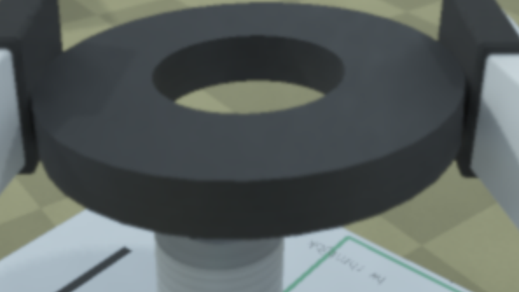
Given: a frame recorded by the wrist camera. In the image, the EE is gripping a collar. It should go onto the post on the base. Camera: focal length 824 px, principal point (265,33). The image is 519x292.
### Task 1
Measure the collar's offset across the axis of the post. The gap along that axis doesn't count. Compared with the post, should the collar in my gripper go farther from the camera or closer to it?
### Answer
It should go closer to the camera.
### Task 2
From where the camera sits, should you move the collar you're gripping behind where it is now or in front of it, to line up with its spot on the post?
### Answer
In front
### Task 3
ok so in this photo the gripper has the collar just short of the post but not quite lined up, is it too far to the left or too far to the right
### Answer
too far to the right
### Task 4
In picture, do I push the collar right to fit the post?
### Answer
No
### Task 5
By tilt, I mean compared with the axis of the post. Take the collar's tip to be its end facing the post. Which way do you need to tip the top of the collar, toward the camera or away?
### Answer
toward
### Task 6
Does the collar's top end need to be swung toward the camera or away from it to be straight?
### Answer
The top end needs to be swung toward the camera.
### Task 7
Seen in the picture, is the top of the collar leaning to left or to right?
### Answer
left
